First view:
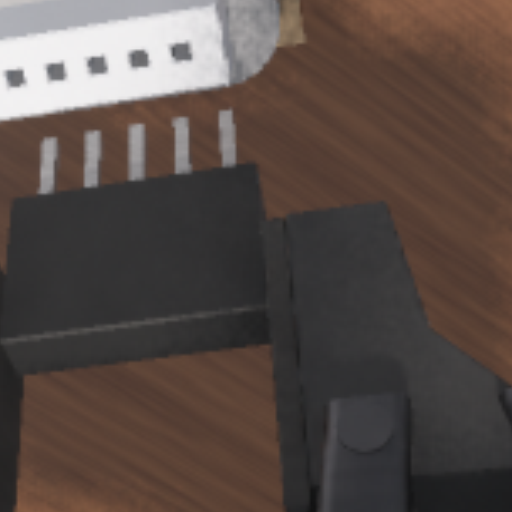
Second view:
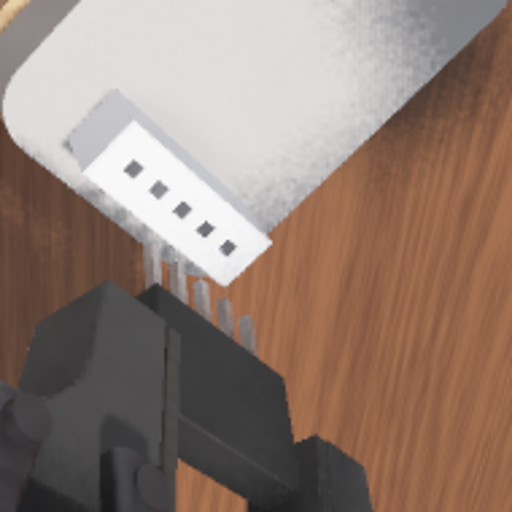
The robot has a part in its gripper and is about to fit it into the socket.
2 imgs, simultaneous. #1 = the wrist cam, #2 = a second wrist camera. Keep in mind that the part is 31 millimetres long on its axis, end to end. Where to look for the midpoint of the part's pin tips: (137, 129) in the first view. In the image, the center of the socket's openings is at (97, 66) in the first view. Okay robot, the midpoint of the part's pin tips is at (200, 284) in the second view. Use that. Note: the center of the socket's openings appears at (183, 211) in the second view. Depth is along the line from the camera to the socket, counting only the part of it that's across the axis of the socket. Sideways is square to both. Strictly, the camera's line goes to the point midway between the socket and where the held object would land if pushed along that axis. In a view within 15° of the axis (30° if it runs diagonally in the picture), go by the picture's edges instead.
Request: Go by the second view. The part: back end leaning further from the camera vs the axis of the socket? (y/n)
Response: yes
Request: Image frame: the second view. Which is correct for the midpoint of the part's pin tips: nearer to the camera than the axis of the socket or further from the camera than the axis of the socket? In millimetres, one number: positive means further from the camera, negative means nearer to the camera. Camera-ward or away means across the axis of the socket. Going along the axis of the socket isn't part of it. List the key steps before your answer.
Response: The second view: leading end at (200, 284), socket at (183, 211)
The first view: leading end at (137, 129), socket at (97, 66)
Let g be the gap along the axis, d the offset away from the second view's camera, and s the offset to the right in the second view
s ≈ -2.6 mm
In the second view it looks 10.1 mm out along the axis: 0.53 g + 0.85 d + 0.01 s = 10.1
In the first view it looks 6.3 mm across the axis (right is positive): 0.99 d - 0.11 s = 6.3
Solving: g = 9.4 mm, d = 6.1 mm
Answer: 6.1
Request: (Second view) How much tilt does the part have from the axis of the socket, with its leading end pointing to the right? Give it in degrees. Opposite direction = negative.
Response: 15
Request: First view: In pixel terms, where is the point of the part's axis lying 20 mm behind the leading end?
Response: (138, 261)
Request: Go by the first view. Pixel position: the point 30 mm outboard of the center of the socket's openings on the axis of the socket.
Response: (65, 189)
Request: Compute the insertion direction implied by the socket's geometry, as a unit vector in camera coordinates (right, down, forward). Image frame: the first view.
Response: [0.09, -0.50, 0.86]
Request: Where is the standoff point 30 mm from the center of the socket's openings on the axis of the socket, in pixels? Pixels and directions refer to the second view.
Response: (246, 327)
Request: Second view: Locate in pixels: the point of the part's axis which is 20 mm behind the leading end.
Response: (211, 395)
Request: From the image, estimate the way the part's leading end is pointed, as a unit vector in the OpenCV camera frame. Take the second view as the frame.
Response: [-0.07, -0.75, 0.66]
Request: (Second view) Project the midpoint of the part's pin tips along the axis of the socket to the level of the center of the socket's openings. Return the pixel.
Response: (183, 250)
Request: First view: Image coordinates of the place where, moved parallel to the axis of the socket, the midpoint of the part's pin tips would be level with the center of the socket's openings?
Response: (143, 93)
